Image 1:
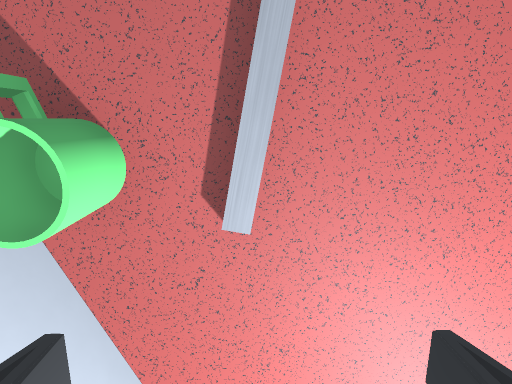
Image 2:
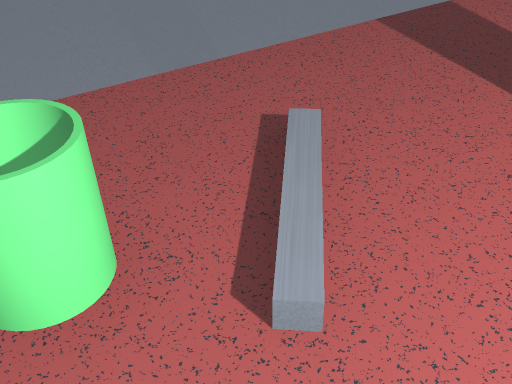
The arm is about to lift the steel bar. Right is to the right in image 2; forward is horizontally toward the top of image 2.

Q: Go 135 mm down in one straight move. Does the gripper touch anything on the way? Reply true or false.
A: false
